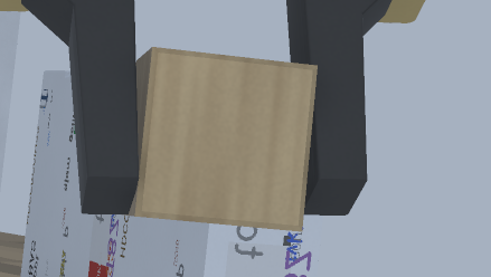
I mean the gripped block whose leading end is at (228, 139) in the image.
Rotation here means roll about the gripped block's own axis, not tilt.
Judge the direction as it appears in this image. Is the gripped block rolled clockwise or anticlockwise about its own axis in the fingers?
clockwise
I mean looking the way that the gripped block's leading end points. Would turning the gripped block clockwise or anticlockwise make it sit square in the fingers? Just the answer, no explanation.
clockwise
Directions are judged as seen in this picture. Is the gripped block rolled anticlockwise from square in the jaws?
no
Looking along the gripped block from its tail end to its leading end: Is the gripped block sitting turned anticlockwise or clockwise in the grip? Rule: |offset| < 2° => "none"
anticlockwise
